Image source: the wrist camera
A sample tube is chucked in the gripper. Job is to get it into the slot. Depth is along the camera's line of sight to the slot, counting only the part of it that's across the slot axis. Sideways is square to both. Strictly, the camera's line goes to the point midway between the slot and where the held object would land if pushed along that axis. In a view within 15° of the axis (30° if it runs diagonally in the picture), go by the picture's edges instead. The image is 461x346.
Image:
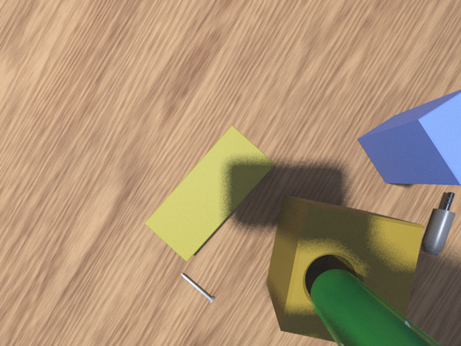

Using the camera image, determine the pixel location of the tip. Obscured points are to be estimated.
(335, 293)
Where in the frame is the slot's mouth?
(333, 282)
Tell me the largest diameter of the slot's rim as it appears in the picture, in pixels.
53
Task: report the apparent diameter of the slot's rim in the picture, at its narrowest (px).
52
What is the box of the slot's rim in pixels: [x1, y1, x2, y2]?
[306, 256, 359, 308]
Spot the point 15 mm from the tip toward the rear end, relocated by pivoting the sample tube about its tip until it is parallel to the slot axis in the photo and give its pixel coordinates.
(355, 317)
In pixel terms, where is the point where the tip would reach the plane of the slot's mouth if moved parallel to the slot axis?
(332, 290)
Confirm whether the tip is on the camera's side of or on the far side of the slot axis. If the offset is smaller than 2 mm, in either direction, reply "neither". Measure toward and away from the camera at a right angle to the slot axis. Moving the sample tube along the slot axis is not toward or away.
Far side
